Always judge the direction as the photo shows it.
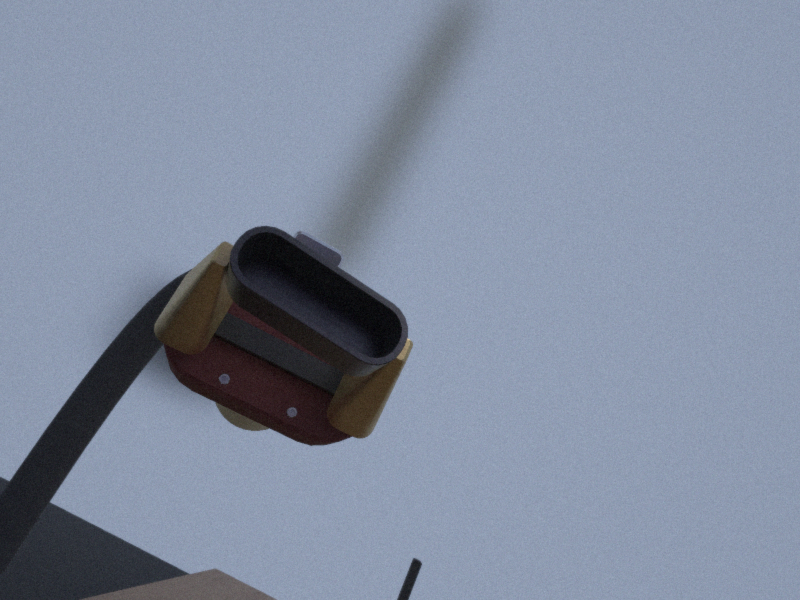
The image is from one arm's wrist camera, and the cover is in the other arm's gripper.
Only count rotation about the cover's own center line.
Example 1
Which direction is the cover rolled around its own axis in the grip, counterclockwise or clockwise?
Clockwise
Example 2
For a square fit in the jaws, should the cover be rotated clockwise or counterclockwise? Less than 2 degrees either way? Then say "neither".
Counterclockwise
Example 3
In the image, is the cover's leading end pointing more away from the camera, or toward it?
Toward
